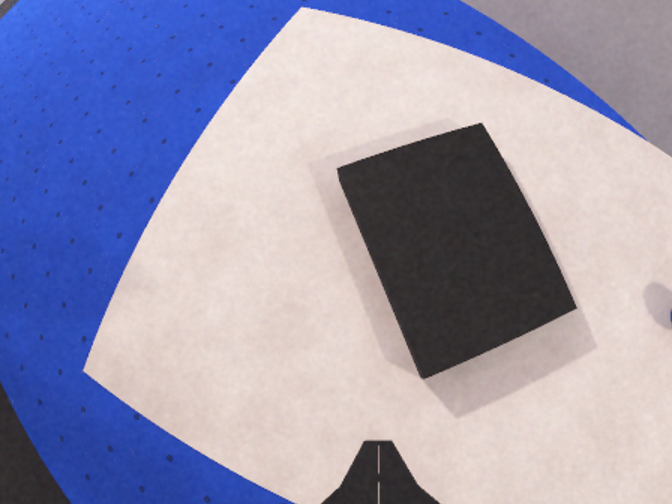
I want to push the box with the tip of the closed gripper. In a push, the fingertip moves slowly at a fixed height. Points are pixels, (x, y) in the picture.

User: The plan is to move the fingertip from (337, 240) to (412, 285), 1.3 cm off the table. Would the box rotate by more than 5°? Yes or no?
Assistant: Yes

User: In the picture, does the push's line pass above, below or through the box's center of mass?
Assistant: Below it

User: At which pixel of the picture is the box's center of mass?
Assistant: (456, 240)

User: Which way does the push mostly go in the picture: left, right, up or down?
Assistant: right
